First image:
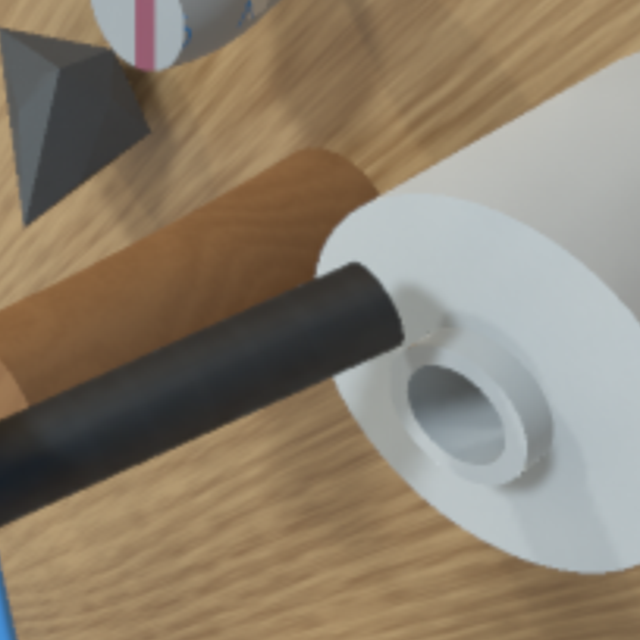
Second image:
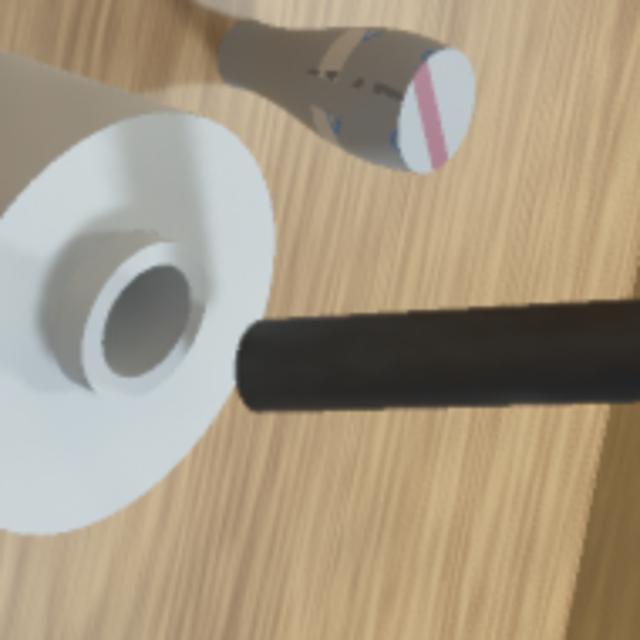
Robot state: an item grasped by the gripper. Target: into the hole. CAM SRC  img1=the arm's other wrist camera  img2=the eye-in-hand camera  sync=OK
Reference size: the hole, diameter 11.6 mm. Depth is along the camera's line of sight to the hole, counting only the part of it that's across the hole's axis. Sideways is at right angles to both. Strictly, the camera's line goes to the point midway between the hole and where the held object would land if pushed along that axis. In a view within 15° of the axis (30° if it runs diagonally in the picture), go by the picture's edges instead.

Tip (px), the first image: (374, 304)
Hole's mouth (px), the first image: (454, 414)
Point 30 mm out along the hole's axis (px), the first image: (253, 554)
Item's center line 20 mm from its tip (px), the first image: (202, 381)
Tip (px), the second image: (261, 365)
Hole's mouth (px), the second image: (147, 320)
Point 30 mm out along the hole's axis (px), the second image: (380, 424)
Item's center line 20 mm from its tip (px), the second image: (424, 358)
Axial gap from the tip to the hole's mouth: 4.4 mm
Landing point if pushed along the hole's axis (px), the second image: (231, 352)
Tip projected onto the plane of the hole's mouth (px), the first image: (402, 287)

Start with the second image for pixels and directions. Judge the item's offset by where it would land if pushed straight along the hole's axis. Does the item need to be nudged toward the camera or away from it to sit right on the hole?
Toward it

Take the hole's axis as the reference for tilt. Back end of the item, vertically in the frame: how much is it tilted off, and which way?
20°, up

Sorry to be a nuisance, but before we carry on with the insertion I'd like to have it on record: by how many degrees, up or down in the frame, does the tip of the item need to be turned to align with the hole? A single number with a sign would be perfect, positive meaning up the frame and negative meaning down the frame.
+20°
